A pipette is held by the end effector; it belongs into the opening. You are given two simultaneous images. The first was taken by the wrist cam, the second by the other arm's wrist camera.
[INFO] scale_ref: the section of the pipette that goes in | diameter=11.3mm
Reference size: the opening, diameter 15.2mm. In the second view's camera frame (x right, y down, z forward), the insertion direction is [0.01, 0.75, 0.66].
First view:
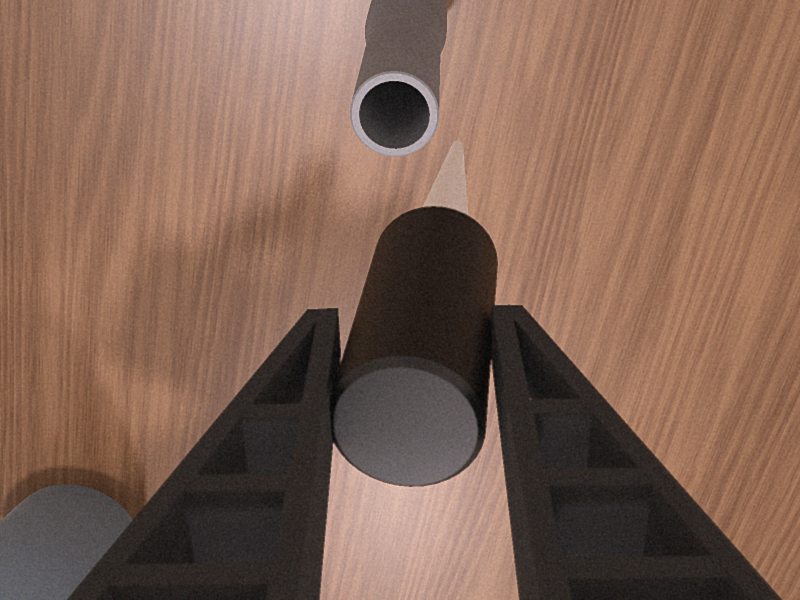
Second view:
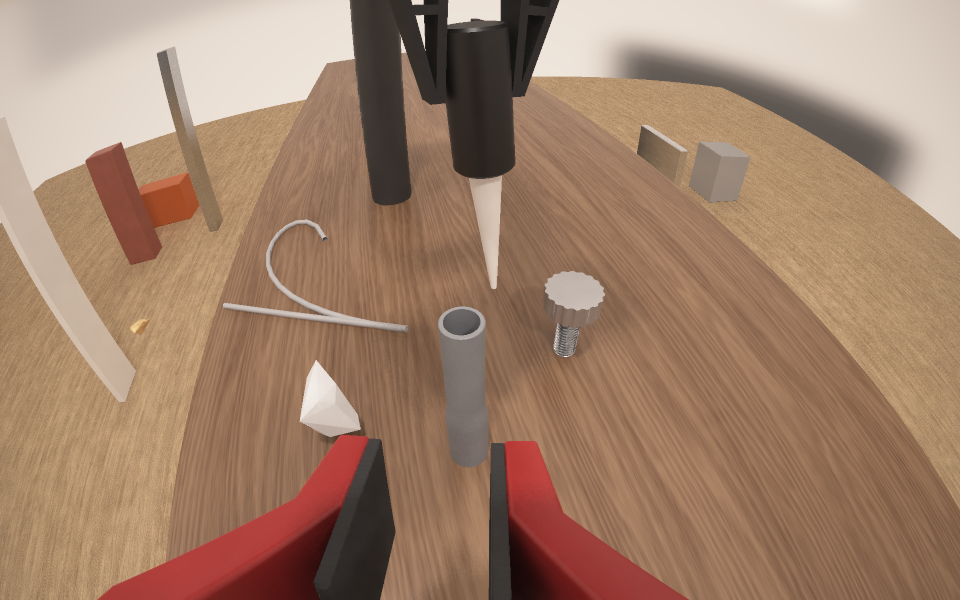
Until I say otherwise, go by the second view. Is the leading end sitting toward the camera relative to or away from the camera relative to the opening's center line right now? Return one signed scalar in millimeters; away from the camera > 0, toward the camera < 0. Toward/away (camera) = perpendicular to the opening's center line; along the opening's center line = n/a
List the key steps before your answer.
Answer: The second view: leading end at [493, 287], opening at [461, 321]
The first view: leading end at [457, 145], opening at [394, 115]
Let g be the gap along the axis, d the offset away from the second view's camera, and s the offset to the right in the second view
s ≈ 12.8 mm
In the second view it looks 12.7 mm out along the axis: 0.72 g + 0.69 d - 0.04 s = 12.7
In the first view it looks 4.2 mm out along the axis: 0.33 g - 0.91 d + 0.25 s = 4.2
Solving: g = 14.4 mm, d = 4.1 mm
Answer: 4.1
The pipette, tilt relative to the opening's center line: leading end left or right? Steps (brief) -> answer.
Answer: Leading end at [493, 287]
50 mm back along its center line: [484, 168]
If it were straight, that would be at [495, 166]
The difference has a component of 10.7 px left
At about 3.14 px/mm, that's 10.7 / 3.14 = 3.4 mm
Its rear end leans asin(3.4 / 50) = 4° that way, so its leading end points right
Answer: Right
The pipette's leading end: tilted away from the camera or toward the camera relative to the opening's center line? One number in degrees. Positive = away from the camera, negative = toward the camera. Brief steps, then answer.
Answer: Leading end at [493, 287]
50 mm back along its center line: [484, 168]
If it were straight, that would be at [495, 166]
The difference has a component of 1.8 px toward the camera
At about 1.25 px/mm, that's 1.8 / 1.25 = 1.4 mm
Its rear end leans asin(1.4 / 50) = 2° that way, so its leading end points away from the camera
Answer: 2
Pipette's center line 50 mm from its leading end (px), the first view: [436, 257]
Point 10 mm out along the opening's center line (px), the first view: [392, 131]
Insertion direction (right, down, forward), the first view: [0.04, -0.49, 0.87]
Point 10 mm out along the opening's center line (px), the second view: [460, 303]
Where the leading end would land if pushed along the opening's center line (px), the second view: [493, 314]
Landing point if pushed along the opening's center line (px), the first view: [456, 121]
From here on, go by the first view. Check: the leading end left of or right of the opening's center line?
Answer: Right
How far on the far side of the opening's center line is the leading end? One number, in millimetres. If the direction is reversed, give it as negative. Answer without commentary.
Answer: 0.7
